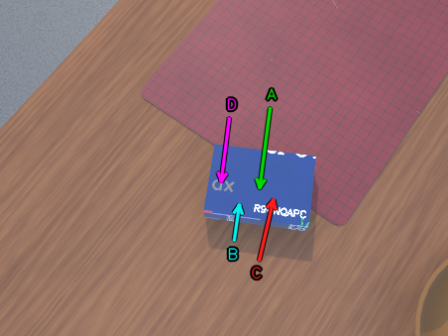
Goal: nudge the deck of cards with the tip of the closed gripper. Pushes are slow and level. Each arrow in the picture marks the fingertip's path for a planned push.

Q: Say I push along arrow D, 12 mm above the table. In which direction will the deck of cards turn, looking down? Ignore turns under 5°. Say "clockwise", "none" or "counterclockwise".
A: counterclockwise
